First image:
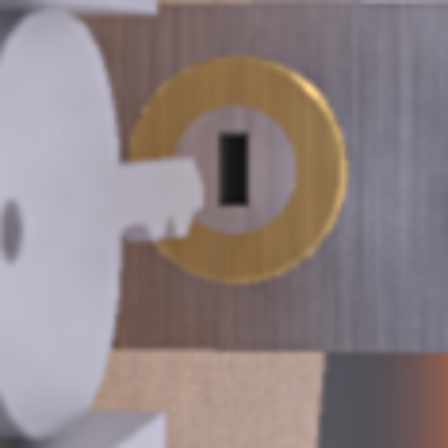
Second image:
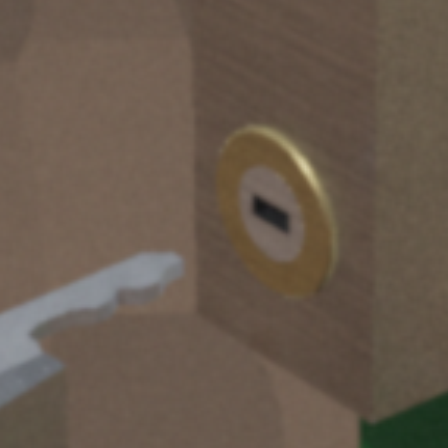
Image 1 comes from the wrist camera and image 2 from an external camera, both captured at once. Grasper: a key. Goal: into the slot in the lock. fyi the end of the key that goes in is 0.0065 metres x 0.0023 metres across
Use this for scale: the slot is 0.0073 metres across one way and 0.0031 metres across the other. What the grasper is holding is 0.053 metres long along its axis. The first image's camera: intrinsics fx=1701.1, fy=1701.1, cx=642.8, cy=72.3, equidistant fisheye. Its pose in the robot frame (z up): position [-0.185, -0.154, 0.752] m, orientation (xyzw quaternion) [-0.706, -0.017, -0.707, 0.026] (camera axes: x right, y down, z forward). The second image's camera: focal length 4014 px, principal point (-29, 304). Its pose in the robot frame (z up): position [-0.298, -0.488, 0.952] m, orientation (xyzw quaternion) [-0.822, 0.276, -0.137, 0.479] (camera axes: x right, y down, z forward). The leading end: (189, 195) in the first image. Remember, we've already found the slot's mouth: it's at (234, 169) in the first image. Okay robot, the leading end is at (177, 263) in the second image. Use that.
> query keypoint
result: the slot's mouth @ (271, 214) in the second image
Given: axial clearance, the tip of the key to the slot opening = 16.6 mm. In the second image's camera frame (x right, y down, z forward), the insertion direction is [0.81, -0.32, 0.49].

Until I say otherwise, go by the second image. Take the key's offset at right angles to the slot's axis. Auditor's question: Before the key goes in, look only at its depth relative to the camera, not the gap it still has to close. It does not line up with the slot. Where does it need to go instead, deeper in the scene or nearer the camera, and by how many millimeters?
Deeper in the scene, 1.9 mm

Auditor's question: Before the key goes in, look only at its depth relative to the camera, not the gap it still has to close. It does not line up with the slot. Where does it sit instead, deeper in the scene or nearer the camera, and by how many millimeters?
Nearer the camera, 1.9 mm

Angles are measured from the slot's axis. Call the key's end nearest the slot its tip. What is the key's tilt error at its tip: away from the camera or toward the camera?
The tip is off by 2° away from the camera.

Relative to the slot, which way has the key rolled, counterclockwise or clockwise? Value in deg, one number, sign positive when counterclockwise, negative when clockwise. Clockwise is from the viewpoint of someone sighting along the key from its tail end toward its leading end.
-1
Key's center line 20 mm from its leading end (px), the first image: (121, 207)
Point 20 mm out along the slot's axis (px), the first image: (179, 168)
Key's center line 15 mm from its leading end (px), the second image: (81, 305)
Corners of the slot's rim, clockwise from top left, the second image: (252, 192), (290, 214), (290, 236), (252, 214)
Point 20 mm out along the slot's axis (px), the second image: (143, 265)
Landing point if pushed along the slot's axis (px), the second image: (283, 221)
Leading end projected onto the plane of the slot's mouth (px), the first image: (233, 193)
